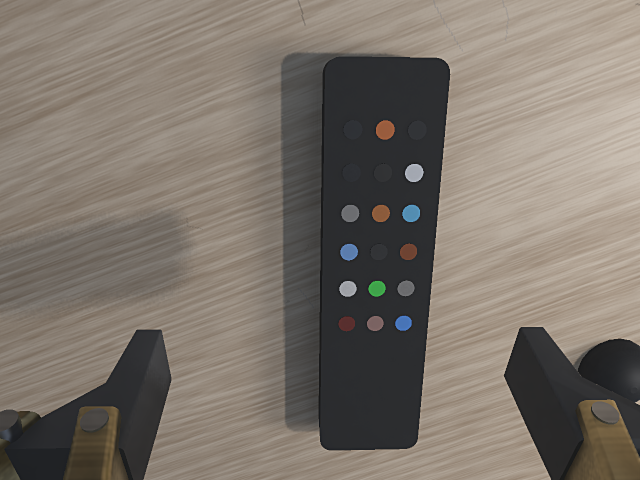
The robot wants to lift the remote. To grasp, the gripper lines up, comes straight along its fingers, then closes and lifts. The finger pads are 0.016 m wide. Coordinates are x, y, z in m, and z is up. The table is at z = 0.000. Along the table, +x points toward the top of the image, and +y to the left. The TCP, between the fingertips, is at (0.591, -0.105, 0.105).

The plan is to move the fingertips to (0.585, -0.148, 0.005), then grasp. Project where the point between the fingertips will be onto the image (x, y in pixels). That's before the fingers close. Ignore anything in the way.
(421, 239)

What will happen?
A finger hits the remote on the way in.
